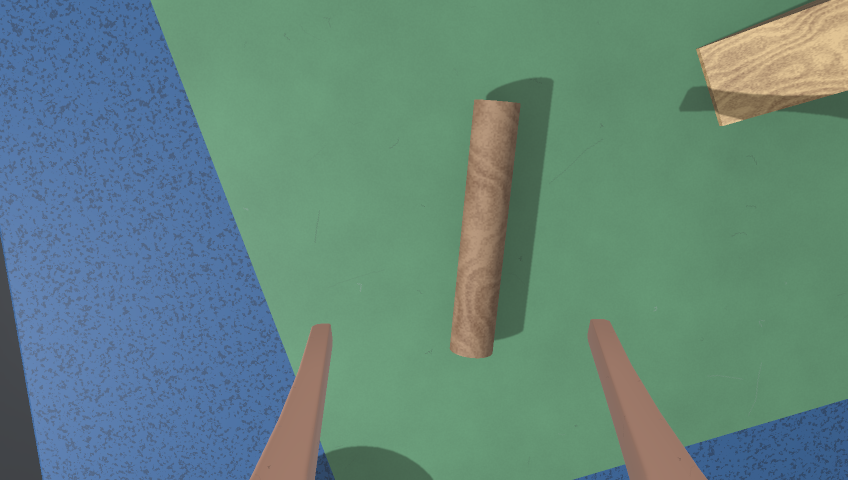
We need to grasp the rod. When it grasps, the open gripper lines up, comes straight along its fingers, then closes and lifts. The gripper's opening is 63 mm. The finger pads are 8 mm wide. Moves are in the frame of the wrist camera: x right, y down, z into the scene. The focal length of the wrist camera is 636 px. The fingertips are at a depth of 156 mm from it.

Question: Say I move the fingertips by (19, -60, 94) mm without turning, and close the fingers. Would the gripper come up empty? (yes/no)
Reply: no

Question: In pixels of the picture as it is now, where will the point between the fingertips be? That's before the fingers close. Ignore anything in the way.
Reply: (495, 144)
